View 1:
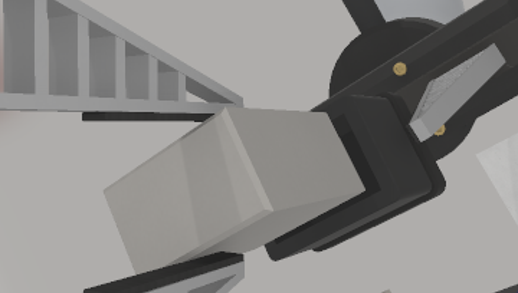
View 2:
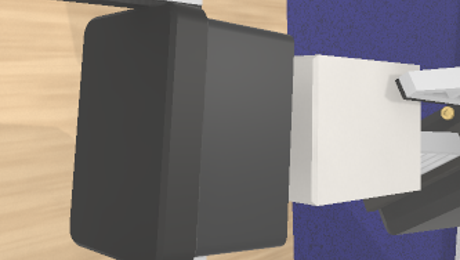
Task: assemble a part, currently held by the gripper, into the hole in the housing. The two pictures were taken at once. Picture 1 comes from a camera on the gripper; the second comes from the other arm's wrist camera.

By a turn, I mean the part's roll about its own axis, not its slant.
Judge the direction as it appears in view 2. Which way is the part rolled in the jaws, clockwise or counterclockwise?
clockwise
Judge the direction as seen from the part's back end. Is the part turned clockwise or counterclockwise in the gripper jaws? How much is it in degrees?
29° counterclockwise
